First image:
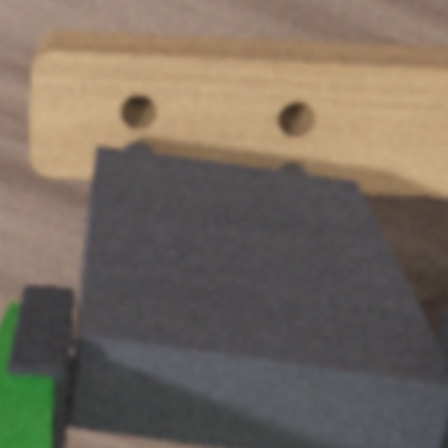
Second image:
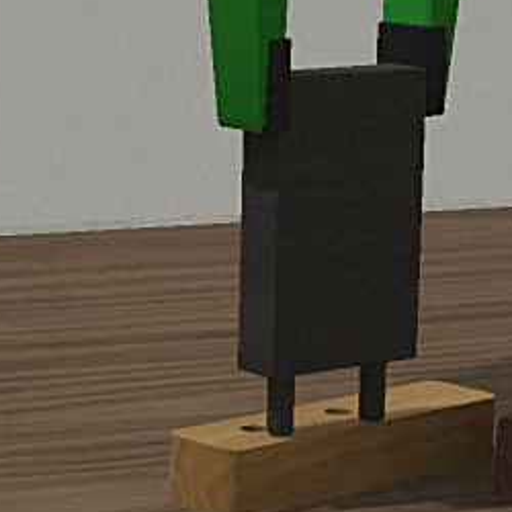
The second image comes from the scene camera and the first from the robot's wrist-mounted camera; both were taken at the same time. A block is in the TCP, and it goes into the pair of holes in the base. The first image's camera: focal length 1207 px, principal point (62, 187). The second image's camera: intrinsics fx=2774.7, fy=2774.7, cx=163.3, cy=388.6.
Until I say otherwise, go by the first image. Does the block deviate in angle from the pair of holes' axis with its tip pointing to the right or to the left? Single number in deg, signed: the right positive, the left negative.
0

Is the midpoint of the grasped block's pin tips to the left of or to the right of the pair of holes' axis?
Left

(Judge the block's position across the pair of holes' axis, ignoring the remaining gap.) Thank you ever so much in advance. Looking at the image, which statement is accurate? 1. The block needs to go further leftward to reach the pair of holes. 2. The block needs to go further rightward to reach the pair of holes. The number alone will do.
2

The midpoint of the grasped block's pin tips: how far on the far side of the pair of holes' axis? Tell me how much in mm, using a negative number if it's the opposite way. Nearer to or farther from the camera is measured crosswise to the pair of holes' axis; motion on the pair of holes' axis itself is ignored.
7.9

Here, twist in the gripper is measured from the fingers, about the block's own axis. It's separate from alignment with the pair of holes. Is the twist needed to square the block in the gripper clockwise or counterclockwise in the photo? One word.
counterclockwise

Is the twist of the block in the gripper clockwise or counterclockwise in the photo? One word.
clockwise

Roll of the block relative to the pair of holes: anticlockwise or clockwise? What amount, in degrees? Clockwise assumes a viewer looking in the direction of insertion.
5° clockwise
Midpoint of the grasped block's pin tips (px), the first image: (213, 166)
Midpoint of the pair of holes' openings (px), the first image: (217, 115)
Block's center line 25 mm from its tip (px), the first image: (225, 229)
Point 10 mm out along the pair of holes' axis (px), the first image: (221, 136)
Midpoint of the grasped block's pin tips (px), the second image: (326, 426)
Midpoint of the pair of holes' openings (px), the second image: (297, 420)
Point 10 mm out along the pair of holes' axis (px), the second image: (298, 371)
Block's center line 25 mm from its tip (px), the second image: (329, 303)
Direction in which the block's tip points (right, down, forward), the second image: [-0.02, 0.98, 0.21]
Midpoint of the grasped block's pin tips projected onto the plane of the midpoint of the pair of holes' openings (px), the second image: (326, 427)
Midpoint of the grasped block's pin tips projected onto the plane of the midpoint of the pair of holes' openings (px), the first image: (213, 166)

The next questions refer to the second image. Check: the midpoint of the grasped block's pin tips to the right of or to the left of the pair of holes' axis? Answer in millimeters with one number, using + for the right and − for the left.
5.9

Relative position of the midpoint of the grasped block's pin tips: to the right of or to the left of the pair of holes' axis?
Right
